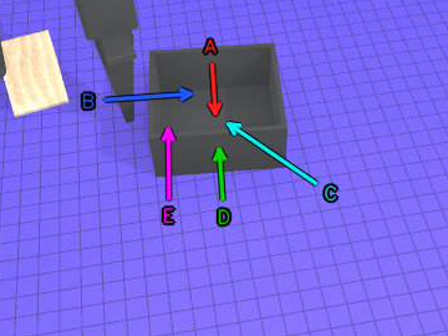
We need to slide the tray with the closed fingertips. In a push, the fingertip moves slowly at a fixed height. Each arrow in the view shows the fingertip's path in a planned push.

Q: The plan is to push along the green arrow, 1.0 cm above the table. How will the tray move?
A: It slides along with almost no turn.
